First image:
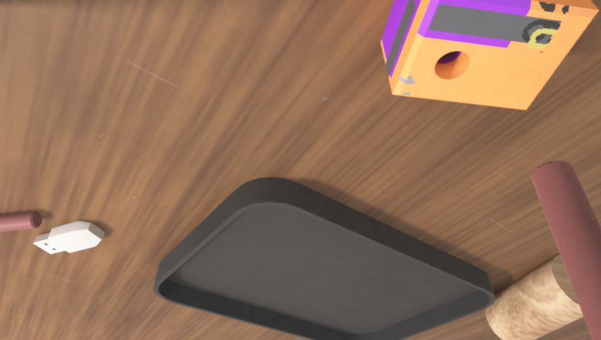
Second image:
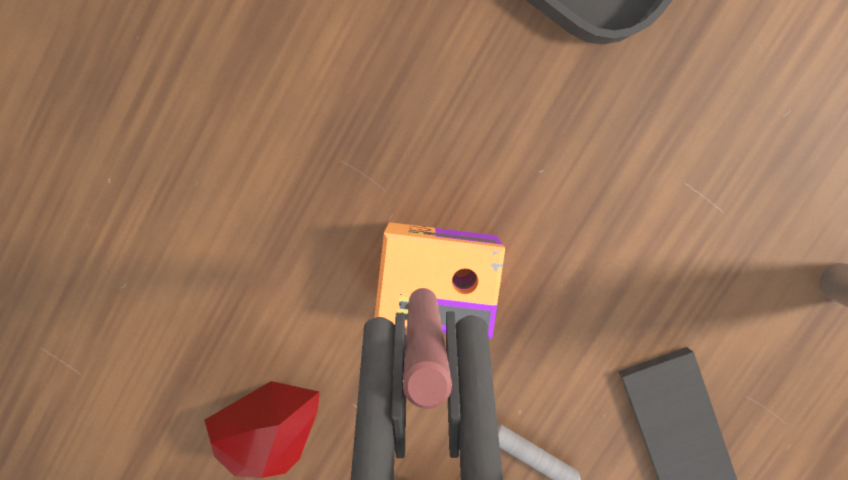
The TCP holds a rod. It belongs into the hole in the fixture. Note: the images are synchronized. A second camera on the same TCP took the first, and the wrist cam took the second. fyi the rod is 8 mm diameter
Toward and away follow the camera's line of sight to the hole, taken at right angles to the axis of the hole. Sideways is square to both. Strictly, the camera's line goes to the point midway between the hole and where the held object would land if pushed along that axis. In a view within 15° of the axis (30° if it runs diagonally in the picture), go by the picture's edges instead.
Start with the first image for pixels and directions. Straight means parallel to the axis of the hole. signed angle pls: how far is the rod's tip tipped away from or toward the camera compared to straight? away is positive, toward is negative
-2.4°
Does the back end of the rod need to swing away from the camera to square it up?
No
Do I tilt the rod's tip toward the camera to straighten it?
No.
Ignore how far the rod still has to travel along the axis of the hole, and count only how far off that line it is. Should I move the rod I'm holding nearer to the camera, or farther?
I should move it nearer.
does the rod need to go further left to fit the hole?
yes
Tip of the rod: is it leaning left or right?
Right.
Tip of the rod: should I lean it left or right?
Left.
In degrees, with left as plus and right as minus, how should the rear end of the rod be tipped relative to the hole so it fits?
-3.3°
